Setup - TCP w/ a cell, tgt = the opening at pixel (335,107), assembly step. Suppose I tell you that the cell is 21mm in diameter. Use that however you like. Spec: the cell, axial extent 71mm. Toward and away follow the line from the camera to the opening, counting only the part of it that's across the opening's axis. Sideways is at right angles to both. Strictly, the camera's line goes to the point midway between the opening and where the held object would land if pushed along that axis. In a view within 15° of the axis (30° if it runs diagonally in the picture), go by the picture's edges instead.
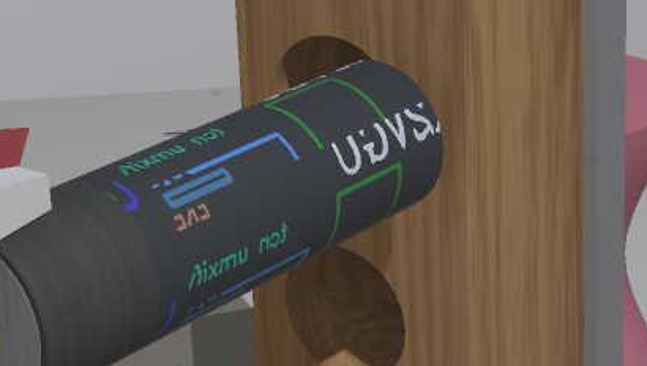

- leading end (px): (383, 133)
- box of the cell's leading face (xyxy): [324, 59, 444, 206]
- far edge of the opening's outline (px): (286, 136)
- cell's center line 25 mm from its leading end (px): (260, 191)
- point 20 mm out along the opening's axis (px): (249, 155)
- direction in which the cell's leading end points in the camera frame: [0.61, -0.23, 0.76]
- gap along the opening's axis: 5.7 mm
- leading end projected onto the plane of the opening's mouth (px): (405, 119)
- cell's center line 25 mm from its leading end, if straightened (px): (273, 199)
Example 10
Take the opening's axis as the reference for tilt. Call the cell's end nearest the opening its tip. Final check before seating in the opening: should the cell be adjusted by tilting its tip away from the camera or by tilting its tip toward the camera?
It should be adjusted by tilting its tip 3° away from the camera.
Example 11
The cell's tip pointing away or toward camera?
toward
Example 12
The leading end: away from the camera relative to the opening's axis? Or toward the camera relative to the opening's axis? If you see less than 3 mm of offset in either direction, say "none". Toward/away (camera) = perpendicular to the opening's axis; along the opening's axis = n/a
toward
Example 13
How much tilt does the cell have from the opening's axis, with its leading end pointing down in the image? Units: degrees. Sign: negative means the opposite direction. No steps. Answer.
4
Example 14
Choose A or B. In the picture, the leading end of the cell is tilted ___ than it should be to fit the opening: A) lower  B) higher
A
